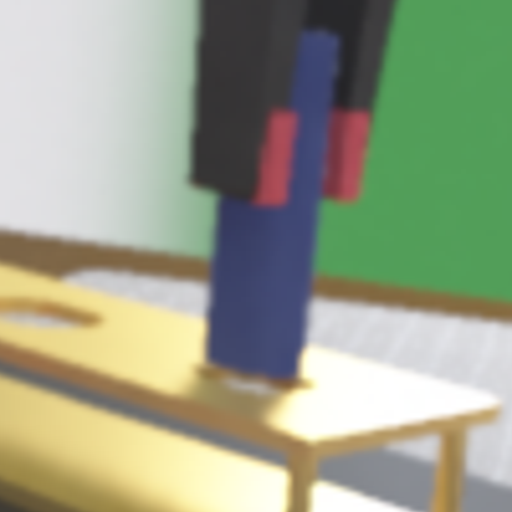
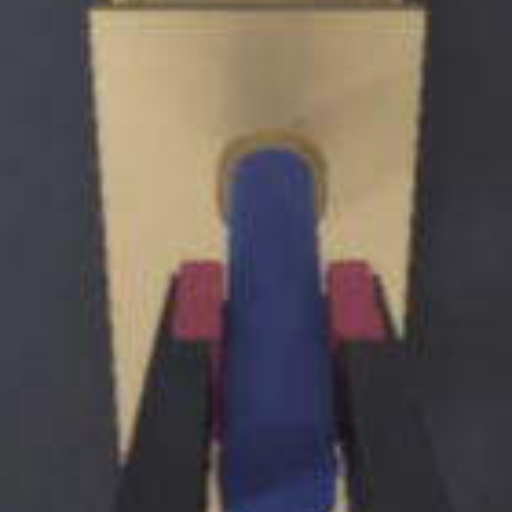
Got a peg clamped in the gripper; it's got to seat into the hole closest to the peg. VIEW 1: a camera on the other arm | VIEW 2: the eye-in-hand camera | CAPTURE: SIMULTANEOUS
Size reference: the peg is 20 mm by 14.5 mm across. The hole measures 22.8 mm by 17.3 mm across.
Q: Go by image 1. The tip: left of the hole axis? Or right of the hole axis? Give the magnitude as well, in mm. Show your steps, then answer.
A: Tip at (252, 365), hole at (254, 376)
Gap along the axis ≈ 1.8 mm
Pushed straight in, it lands at (251, 375)
Its miss has a component of 3.1 px left
Scale that way ≈ 5.54 px/mm
Offset = 3.1 / 5.54 = 0.6 mm
=> Left, 0.6 mm

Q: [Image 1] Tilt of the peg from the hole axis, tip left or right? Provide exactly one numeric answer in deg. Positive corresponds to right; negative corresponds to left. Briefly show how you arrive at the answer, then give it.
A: Tip at (252, 365)
20 mm back along its center line: (262, 256)
If it were straight, that would be at (262, 256)
The difference has a component of 0.1 px right
At about 5.57 px/mm, that's 0.1 / 5.57 = 0.0 mm
Its tail end leans asin(0.0 / 20) = 0° that way
=> 0
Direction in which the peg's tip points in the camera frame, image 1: [-0.09, 0.99, 0.10]
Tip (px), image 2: (271, 197)
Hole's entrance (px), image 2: (271, 188)
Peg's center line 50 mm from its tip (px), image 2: (276, 413)
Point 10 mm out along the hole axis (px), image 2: (272, 221)
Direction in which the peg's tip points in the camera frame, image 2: [0.00, -0.41, 0.91]
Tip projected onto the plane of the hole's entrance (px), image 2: (271, 191)
